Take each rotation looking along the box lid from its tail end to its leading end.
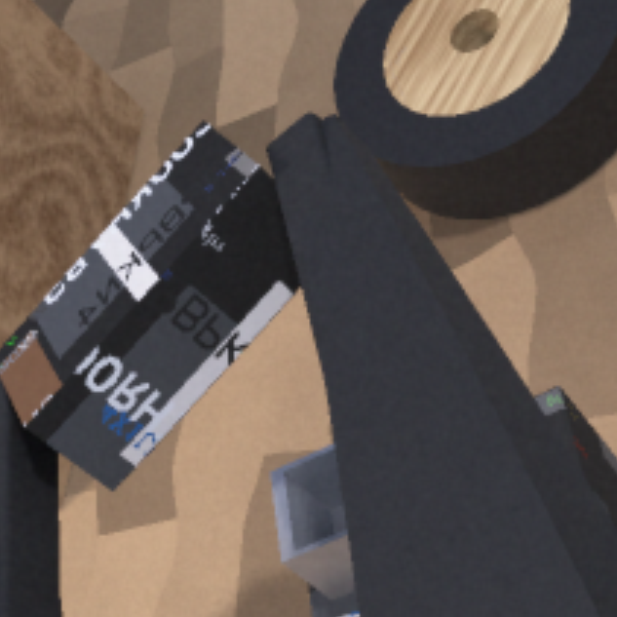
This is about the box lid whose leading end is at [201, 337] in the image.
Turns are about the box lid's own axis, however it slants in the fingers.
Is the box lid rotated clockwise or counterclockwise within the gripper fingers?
Counterclockwise
